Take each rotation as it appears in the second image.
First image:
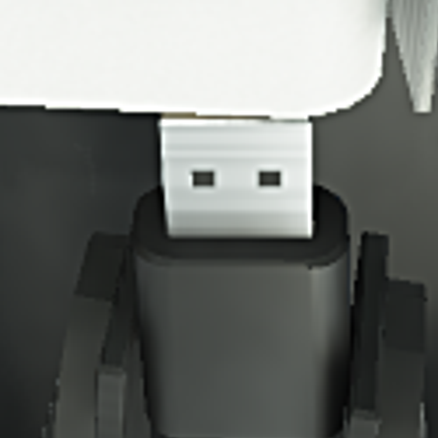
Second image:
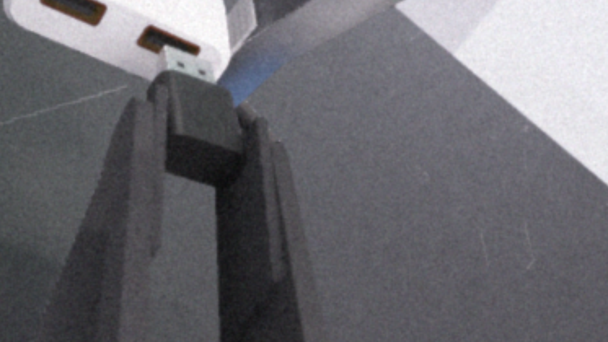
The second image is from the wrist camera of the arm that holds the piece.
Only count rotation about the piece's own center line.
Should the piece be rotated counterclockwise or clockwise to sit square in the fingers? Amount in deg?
counterclockwise, 6°
